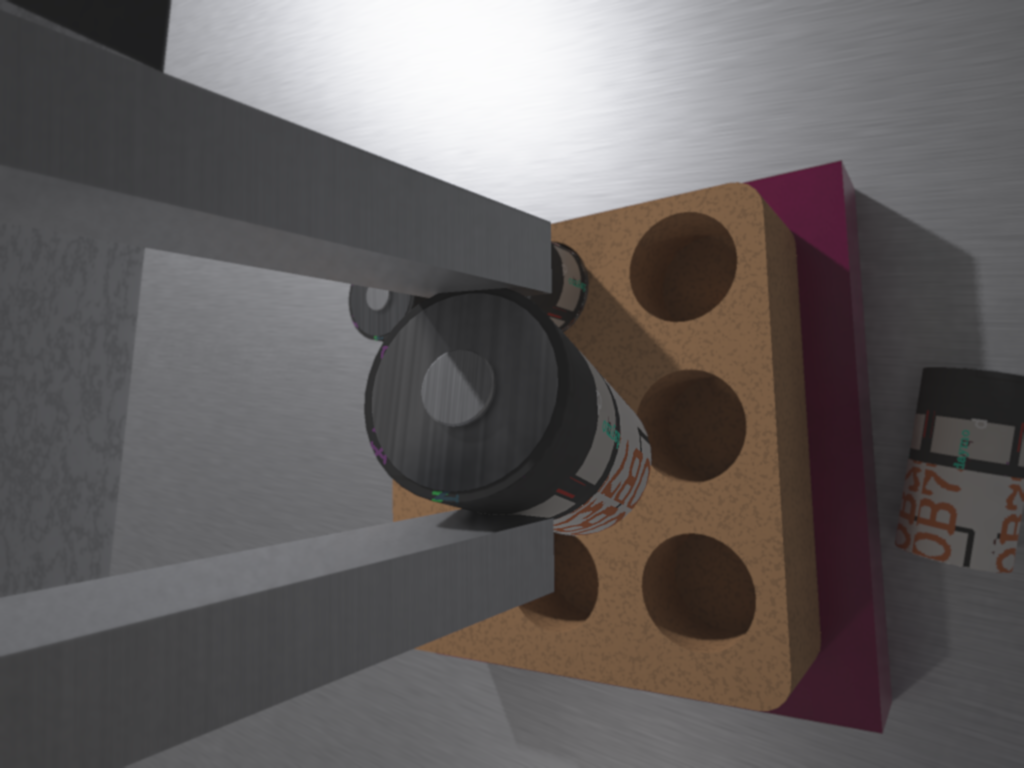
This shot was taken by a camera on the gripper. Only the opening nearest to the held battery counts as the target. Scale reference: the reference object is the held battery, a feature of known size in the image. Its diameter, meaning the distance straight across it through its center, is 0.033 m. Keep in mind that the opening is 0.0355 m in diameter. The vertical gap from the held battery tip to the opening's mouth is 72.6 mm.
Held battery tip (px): (577, 460)
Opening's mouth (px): (688, 425)
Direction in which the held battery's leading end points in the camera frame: [0.36, 0.27, 0.89]
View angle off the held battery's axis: 19°
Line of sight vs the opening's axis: 19°
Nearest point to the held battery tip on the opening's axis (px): (578, 419)
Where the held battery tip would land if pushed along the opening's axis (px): (687, 455)

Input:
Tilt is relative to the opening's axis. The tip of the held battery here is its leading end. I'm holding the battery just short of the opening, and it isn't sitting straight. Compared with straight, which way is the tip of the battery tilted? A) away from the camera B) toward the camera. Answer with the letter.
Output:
A

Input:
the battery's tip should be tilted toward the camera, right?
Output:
yes

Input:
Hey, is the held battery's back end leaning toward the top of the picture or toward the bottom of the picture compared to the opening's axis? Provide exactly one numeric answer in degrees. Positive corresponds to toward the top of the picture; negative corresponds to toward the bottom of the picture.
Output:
11

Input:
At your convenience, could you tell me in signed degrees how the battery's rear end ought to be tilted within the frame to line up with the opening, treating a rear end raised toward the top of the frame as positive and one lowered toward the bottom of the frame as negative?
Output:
-11°
